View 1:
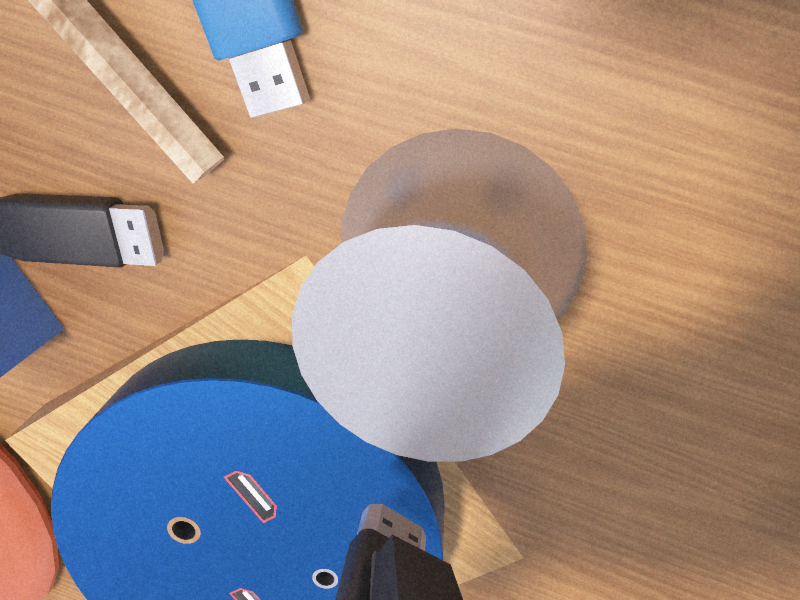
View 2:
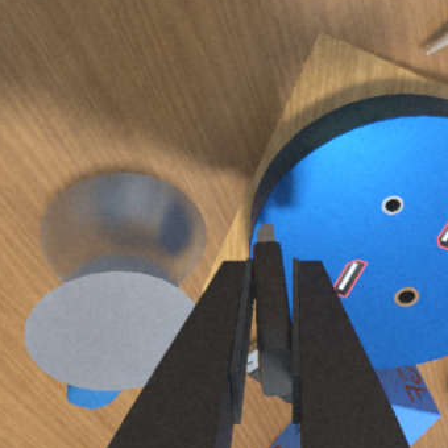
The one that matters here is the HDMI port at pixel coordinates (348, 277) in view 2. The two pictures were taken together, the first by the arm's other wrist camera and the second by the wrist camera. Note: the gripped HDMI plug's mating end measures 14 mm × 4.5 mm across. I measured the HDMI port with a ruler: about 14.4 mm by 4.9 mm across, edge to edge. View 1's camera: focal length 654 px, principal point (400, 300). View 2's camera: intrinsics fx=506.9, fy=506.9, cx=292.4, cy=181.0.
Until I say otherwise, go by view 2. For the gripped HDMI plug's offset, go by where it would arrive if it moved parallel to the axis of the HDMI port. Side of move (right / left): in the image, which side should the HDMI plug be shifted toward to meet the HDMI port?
Right
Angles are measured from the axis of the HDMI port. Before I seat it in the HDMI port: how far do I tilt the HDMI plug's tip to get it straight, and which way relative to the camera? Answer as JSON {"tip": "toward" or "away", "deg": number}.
{"tip": "away", "deg": 2}
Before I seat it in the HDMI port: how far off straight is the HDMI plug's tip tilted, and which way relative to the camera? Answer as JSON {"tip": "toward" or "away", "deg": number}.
{"tip": "toward", "deg": 2}
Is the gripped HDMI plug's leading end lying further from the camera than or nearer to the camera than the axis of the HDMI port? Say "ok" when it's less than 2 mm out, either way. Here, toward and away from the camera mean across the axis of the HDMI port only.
Nearer
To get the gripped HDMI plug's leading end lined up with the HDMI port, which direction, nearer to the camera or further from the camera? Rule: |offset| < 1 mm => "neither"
Further
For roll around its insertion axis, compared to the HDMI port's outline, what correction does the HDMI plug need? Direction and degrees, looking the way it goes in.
Clockwise 24°
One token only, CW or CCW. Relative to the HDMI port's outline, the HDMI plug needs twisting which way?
CW
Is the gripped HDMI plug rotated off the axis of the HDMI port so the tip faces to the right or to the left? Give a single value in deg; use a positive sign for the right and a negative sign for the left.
-2
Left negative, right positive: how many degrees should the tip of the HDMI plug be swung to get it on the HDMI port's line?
2°
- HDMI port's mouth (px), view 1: (253, 495)
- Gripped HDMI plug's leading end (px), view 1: (397, 521)
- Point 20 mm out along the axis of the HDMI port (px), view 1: (226, 559)
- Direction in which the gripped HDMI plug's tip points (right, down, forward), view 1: [0.12, -0.41, 0.90]
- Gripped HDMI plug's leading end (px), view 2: (265, 244)
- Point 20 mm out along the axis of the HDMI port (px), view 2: (358, 321)
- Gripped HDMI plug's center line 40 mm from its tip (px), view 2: (275, 361)
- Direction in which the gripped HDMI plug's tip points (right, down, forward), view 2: [-0.10, -0.49, 0.87]
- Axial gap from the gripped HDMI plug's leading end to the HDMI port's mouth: 16 mm
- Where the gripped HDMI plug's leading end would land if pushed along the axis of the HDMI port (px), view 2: (264, 214)
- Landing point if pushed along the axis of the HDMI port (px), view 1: (402, 473)
